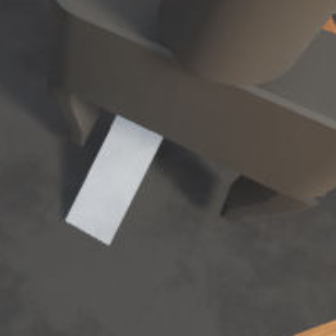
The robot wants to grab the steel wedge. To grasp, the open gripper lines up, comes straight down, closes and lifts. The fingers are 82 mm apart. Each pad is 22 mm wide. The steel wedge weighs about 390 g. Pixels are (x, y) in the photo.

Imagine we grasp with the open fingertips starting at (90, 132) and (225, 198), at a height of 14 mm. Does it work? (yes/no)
yes
